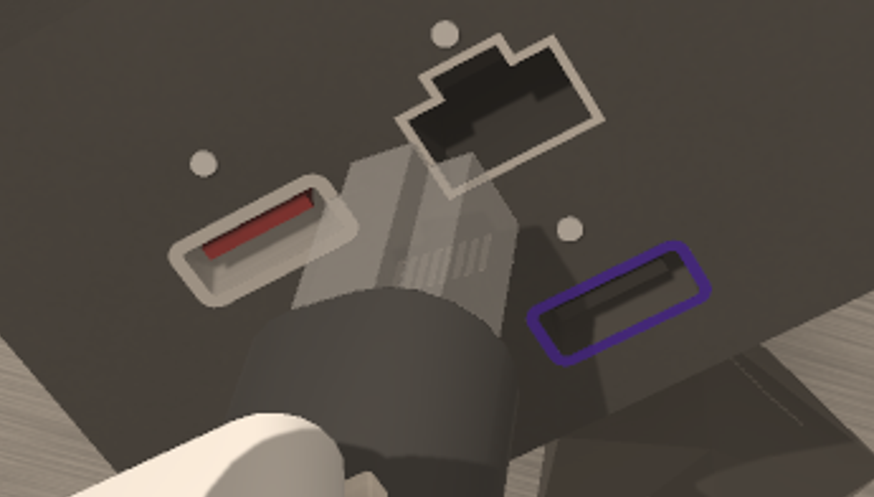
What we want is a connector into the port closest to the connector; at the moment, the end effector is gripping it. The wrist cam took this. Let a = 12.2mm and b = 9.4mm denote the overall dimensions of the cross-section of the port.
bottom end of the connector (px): [422, 209]
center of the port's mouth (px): [500, 118]
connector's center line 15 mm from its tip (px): [381, 370]
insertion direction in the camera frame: [-0.01, -0.40, 0.92]
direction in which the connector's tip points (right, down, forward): [0.23, -0.51, 0.83]
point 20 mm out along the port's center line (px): [540, 278]
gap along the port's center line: 11.1 mm
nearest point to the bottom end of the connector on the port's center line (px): [520, 200]
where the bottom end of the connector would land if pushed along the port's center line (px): [410, 126]
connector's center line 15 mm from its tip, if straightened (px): [443, 349]
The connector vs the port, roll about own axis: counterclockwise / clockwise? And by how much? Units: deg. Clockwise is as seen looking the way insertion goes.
0 degrees
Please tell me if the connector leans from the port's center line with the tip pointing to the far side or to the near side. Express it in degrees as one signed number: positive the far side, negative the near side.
-5
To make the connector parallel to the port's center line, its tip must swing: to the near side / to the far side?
far side
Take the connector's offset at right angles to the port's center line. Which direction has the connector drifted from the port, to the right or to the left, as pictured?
It has drifted to the left.
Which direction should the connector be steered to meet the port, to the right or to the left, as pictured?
It should be steered to the right.
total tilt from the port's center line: 16 degrees
